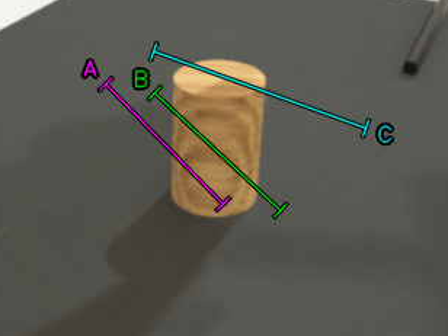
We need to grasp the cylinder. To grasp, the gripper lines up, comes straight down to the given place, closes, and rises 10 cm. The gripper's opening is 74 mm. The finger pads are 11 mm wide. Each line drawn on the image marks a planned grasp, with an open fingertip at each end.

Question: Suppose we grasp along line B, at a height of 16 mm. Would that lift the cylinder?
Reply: Yes.
